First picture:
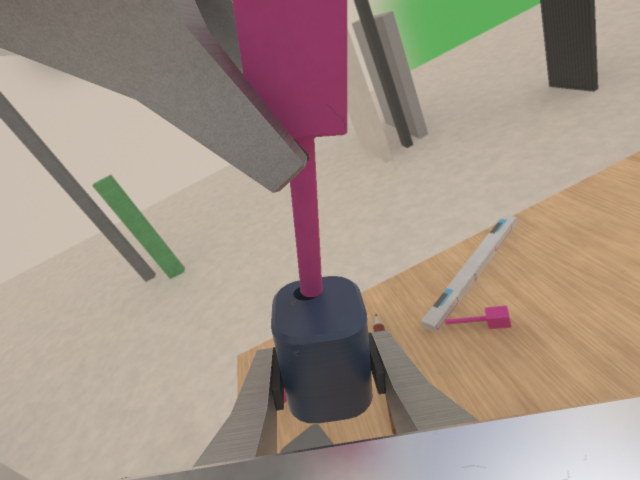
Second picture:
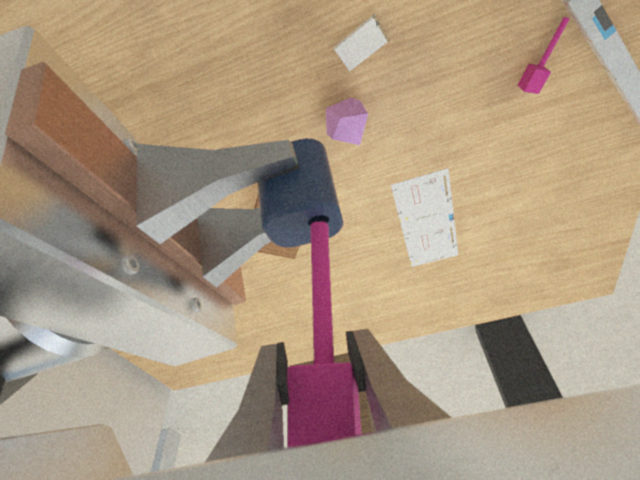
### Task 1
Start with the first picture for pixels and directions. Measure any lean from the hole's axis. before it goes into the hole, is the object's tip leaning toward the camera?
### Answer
no
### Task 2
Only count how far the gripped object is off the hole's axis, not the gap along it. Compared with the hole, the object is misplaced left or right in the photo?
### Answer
Right
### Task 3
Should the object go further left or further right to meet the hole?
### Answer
left
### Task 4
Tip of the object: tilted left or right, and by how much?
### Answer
Left by 3°
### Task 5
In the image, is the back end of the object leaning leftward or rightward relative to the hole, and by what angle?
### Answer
Rightward, 3°
